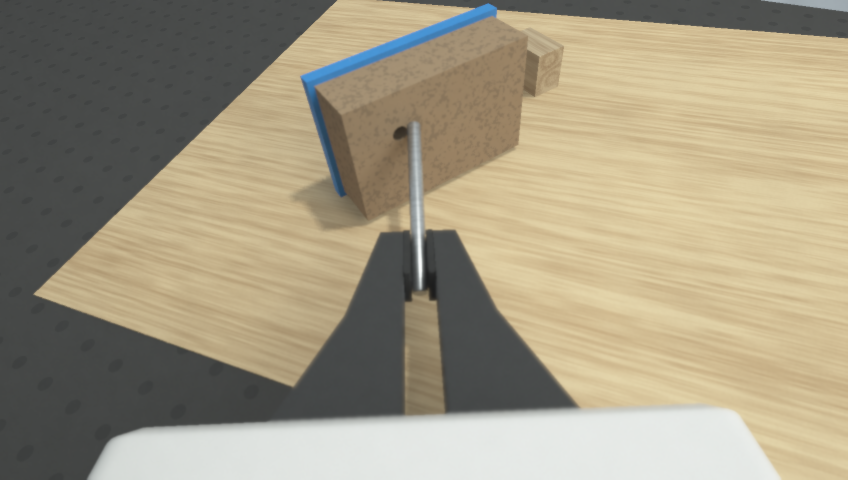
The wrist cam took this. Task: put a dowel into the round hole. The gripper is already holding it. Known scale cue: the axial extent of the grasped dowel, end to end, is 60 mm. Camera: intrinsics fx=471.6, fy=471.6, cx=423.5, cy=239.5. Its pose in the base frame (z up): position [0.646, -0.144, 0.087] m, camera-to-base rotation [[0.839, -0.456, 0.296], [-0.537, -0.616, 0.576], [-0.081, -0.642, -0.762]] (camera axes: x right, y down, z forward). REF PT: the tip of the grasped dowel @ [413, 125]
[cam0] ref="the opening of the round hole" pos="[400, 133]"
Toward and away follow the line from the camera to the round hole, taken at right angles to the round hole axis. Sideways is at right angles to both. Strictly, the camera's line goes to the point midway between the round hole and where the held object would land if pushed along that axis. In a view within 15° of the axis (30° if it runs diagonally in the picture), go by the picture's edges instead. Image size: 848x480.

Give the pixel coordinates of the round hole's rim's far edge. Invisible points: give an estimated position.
[404, 137]
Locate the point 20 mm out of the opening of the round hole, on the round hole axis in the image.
[432, 164]
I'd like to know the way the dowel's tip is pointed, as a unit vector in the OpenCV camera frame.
[-0.04, -0.89, 0.45]
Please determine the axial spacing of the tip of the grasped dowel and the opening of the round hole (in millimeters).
1
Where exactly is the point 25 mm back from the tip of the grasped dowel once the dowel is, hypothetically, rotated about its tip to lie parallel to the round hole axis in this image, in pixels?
[456, 164]
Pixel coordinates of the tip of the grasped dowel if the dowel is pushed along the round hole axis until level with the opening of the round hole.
[411, 123]
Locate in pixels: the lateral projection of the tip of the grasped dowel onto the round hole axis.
[402, 135]
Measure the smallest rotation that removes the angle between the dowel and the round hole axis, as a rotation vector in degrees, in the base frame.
[-14, 0, 31]
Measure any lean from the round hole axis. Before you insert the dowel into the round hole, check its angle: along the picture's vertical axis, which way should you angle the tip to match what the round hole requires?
Down
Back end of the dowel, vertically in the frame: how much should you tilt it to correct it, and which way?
34°, up
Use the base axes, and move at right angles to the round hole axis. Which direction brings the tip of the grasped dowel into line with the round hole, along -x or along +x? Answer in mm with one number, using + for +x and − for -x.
-5
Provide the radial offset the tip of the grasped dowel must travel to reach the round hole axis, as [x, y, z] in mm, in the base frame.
[-4.8, 0.0, -2.0]
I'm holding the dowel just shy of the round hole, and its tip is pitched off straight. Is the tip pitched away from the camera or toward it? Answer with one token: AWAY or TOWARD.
AWAY
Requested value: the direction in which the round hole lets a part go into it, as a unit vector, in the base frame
[0.00, 1.00, 0.00]
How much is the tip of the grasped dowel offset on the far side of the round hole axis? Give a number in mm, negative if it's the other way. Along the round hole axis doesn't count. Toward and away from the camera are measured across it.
+1
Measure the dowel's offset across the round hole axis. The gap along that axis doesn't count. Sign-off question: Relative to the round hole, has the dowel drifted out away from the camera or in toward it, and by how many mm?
Out away from the camera, 1 mm
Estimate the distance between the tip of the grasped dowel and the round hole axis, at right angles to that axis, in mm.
5
